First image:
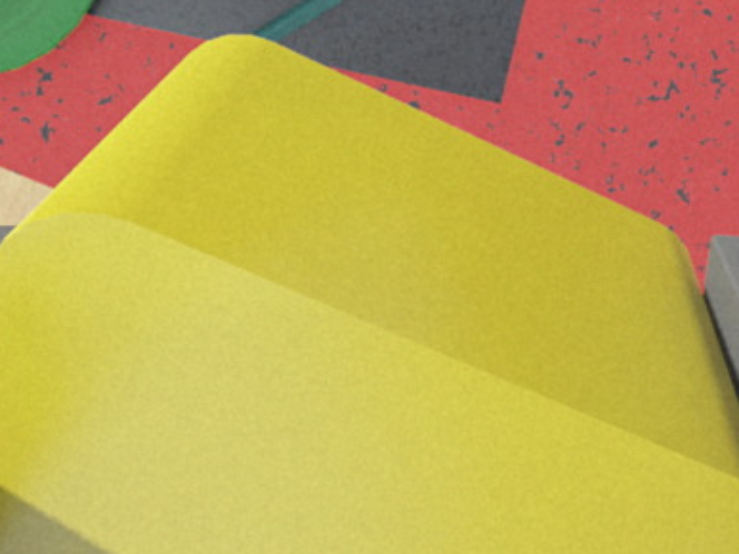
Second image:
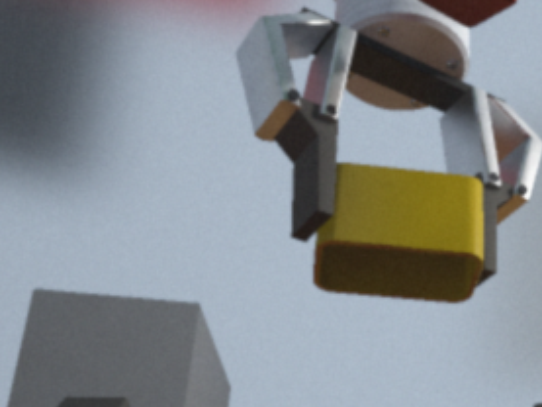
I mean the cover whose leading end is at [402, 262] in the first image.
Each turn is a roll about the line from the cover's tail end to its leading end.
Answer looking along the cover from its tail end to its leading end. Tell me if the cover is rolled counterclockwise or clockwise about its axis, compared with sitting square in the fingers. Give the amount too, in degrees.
25° clockwise
